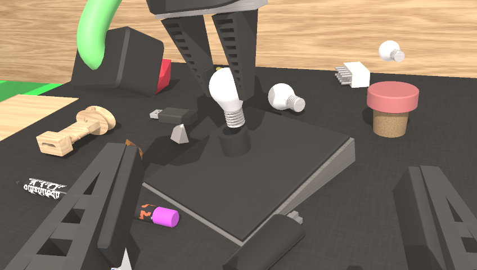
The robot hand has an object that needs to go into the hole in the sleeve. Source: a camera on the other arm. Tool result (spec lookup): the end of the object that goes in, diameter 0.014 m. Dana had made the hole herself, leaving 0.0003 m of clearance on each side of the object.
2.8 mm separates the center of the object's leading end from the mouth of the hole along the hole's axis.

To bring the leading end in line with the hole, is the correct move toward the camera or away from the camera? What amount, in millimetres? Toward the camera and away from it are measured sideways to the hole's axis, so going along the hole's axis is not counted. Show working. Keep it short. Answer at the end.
Leading end at [236, 123], hole at [232, 129]
Gap along the axis ≈ 2.8 mm
Pushed straight in, it lands at [236, 126]
Its miss has a component of 2.0 px away from the camera
Scale that way ≈ 0.7 px/mm
Offset = 2.0 / 0.7 = 2.9 mm
=> 2.9 mm toward
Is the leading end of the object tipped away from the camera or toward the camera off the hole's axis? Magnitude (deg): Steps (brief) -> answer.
Leading end at [236, 123]
30 mm back along its center line: [228, 87]
If it were straight, that would be at [227, 87]
The difference has a component of 0.6 px away from the camera
At about 0.61 px/mm, that's 0.6 / 0.61 = 1.0 mm
Its back end leans asin(1.0 / 30) = 2° that way, so its leading end points toward the camera
=> 2° toward
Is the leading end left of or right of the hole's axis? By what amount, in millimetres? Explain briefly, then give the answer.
Leading end at [236, 123], hole at [232, 129]
Gap along the axis ≈ 2.8 mm
Pushed straight in, it lands at [236, 126]
Its miss has a component of 5.5 px right
Scale that way ≈ 1.34 px/mm
Offset = 5.5 / 1.34 = 4.1 mm
=> 4.1 mm right
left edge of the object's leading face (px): [227, 125]
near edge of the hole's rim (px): [233, 134]
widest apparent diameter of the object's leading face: 18 px
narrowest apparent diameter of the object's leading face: 9 px
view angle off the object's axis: 61°
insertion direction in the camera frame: [0.19, 0.82, 0.54]
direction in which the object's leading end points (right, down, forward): [0.18, 0.84, 0.51]
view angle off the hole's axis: 59°
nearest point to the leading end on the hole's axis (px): [231, 126]
